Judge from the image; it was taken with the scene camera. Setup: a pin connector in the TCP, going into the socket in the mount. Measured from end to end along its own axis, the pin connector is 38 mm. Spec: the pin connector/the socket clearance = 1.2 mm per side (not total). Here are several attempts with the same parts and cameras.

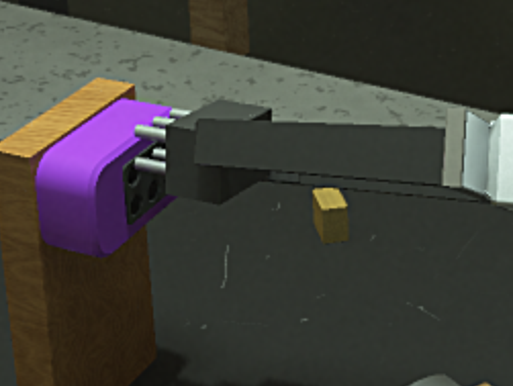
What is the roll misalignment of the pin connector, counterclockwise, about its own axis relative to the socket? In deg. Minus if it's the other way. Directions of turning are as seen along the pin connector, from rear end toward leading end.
-8.5

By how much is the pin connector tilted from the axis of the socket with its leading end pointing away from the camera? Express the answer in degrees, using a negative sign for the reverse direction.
0.7

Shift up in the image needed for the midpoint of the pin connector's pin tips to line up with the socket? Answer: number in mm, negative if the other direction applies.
-13.6

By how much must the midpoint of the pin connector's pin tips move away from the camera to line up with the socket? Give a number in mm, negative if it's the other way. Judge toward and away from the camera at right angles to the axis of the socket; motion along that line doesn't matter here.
8.6
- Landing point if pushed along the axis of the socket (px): (149, 137)

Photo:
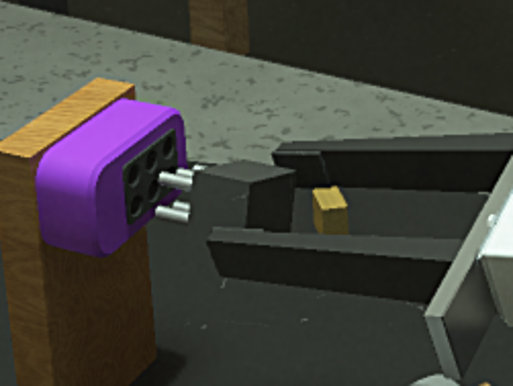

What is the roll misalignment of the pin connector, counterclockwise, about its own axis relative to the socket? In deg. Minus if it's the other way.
-18.6

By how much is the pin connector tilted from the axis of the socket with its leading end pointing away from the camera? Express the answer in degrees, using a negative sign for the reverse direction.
0.0

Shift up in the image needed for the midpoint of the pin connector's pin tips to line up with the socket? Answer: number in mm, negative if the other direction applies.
3.4

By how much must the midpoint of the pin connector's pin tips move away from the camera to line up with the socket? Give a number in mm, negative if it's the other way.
4.0
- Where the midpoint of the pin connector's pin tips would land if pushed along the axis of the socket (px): (145, 184)

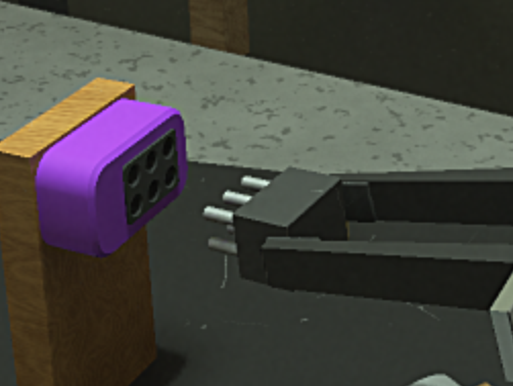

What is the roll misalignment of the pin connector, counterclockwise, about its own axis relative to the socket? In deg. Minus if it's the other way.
2.6

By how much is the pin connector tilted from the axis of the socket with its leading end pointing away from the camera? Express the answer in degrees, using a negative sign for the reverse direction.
6.2

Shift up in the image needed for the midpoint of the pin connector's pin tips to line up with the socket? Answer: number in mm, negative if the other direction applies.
6.8

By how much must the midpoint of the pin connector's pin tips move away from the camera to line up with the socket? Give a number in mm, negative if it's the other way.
-6.6
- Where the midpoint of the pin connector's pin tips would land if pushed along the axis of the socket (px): (157, 196)

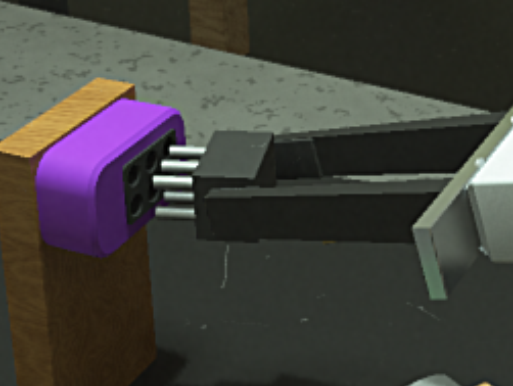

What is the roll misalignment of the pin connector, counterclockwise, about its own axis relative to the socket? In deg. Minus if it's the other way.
0.0

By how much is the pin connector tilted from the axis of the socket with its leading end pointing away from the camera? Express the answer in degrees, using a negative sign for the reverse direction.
-14.1

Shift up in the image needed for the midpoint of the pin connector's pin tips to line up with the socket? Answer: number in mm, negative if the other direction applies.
1.1

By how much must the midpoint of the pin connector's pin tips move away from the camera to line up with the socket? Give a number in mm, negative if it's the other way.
2.5
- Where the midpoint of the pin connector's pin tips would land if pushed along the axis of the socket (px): (149, 178)

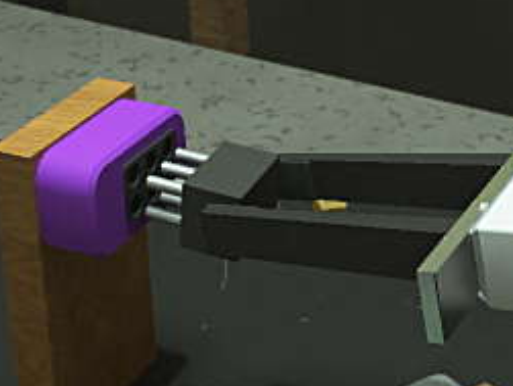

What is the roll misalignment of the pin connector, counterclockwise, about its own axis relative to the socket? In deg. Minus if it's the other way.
-1.5

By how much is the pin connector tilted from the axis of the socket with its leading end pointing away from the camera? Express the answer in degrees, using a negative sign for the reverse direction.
-7.9

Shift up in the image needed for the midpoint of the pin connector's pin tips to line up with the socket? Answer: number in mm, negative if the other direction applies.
1.4

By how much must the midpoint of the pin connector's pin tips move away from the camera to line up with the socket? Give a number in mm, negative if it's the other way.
2.0
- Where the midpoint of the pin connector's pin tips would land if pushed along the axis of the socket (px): (149, 179)

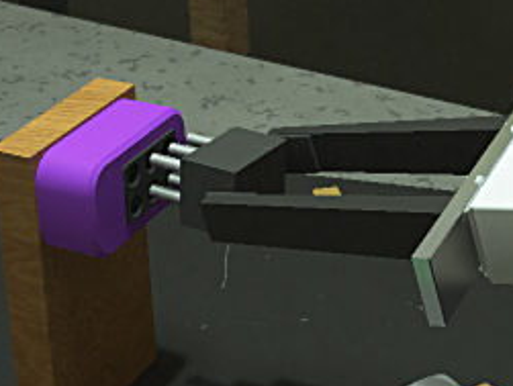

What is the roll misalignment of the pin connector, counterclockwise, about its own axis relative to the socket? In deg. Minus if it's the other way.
-5.2

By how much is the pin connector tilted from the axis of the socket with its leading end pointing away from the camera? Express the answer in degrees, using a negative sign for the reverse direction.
1.1

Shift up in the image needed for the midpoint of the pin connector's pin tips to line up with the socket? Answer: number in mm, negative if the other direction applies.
-5.6

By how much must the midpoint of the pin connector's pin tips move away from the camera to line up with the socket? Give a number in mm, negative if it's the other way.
-1.5
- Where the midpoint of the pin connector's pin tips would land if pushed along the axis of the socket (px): (158, 161)

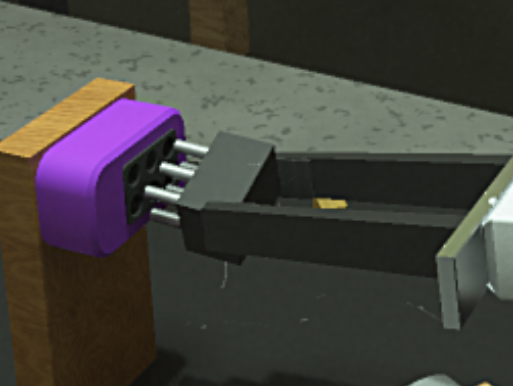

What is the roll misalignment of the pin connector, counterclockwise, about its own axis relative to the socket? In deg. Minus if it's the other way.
19.7

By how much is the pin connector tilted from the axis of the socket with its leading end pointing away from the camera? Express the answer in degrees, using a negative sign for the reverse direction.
-5.1

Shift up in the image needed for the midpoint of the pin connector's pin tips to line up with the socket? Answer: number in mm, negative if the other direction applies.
0.4

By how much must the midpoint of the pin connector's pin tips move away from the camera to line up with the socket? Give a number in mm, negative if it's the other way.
-3.4
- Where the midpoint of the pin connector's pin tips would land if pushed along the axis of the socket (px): (157, 178)

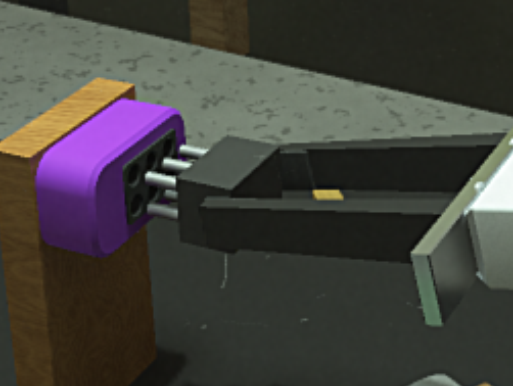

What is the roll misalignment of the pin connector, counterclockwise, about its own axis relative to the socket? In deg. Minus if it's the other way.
0.0

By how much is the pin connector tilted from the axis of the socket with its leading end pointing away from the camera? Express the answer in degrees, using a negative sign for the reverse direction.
0.0

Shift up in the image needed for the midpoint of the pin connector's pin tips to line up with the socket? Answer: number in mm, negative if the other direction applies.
0.0

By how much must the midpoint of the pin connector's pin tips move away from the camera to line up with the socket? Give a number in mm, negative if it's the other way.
0.0
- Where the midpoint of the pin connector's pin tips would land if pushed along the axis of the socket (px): (153, 176)
